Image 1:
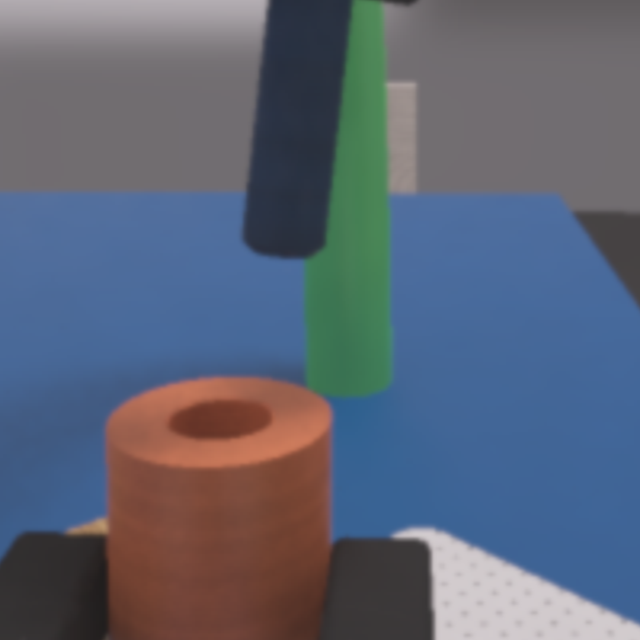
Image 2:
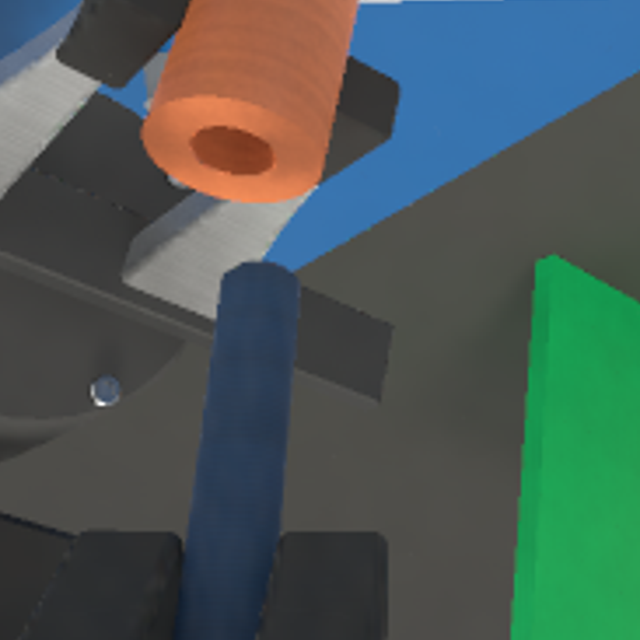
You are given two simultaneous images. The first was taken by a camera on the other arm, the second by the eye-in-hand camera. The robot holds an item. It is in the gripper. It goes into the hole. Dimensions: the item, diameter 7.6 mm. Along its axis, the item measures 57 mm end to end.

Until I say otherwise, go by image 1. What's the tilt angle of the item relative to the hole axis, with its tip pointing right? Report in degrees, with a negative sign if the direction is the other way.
-6
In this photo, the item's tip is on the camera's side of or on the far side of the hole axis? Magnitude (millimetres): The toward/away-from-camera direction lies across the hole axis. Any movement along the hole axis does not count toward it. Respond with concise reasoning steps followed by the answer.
Image 1: tip at (282, 252), hole at (221, 417)
Image 2: tip at (262, 274), hole at (232, 153)
Let g be the gap along the axis, d the offset away from image 1's camera, and s the offset to the right in image 1
s ≈ 5.4 mm
In image 1 it looks 13.8 mm out along the axis: 0.92 g + 0.38 d - 0.01 s = 13.8
In image 2 it looks 10.4 mm out along the axis: 0.84 g - 0.53 d + 0.1 s = 10.4
Solving: g = 13.7 mm, d = 3.2 mm
Answer: far side, 3.2 mm
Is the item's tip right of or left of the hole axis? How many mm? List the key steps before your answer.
Tip at (282, 252), hole at (221, 417)
Gap along the axis ≈ 13.7 mm
Pushed straight in, it lands at (282, 400)
Its miss has a component of 61.1 px right
Scale that way ≈ 11.41 px/mm
Offset = 61.1 / 11.41 = 5.4 mm
Answer: right, 5.4 mm
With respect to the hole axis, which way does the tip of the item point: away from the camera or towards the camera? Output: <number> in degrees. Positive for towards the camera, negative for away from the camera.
2
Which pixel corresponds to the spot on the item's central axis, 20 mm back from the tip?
(307, 29)
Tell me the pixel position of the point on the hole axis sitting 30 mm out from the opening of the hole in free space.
(219, 70)
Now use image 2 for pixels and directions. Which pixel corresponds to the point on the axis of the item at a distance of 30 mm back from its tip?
(224, 622)
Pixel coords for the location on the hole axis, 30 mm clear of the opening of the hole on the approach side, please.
(152, 436)
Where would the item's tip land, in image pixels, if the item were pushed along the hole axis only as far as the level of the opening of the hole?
(290, 157)
